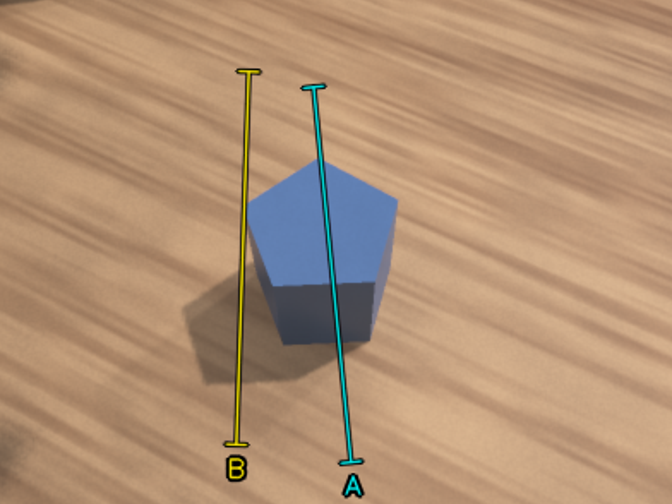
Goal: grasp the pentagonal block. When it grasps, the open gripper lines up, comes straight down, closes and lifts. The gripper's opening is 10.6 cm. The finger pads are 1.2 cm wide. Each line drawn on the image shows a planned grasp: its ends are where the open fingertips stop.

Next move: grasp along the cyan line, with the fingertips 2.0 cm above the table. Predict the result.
It's held firmly, and lifts cleanly.
